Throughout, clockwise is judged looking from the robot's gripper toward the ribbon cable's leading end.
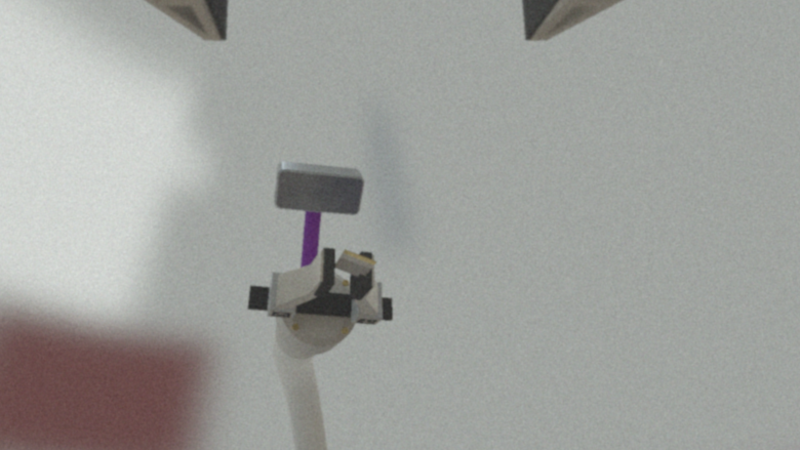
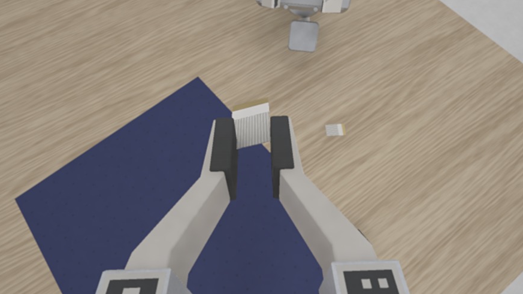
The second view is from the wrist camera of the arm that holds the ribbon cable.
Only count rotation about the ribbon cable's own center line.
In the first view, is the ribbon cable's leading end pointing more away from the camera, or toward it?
toward

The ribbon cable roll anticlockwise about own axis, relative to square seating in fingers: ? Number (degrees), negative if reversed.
+16

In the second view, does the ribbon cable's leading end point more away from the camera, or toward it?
away
